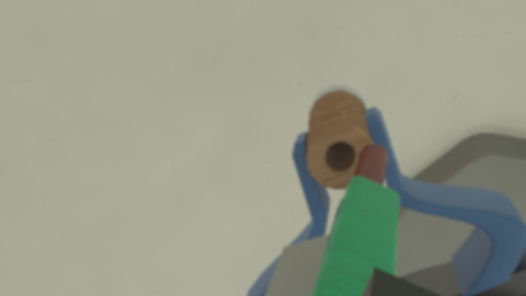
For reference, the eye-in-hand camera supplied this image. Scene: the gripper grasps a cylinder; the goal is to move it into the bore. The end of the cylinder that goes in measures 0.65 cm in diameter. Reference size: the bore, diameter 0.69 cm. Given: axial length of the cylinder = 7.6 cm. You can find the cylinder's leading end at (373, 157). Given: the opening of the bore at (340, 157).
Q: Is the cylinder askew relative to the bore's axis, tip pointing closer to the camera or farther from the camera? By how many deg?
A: farther, 2 degrees
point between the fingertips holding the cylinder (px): (333, 284)
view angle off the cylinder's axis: 20 degrees
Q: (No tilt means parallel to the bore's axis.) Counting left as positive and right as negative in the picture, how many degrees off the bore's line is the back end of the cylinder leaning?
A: 7°
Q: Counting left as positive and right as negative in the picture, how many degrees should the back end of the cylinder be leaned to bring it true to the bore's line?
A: -7°
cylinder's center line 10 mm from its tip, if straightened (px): (376, 175)
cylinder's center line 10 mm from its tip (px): (370, 173)
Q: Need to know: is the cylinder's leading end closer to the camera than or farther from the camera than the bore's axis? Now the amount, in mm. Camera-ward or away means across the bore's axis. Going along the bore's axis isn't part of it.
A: 0 mm
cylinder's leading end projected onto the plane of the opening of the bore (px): (372, 152)
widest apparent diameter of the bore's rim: 31 px
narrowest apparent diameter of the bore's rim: 29 px
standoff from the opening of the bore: 3 mm
